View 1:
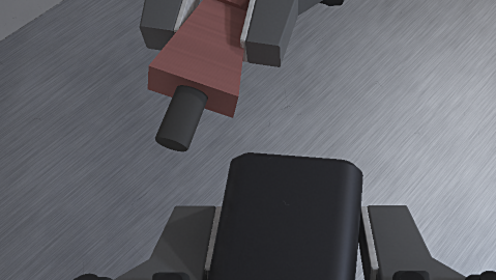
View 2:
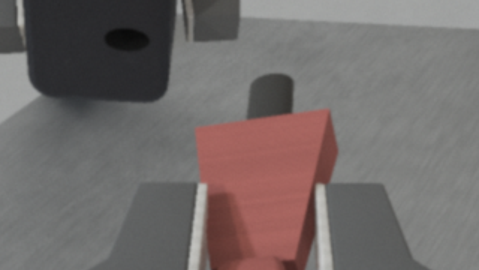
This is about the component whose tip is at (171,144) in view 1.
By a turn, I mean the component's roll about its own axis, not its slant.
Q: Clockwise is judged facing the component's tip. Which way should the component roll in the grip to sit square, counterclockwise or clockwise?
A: counterclockwise
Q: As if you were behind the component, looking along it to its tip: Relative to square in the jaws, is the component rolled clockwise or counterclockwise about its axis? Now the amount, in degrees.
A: 13 degrees counterclockwise
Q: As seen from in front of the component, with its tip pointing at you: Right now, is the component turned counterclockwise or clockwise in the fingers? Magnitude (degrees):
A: 13 degrees clockwise
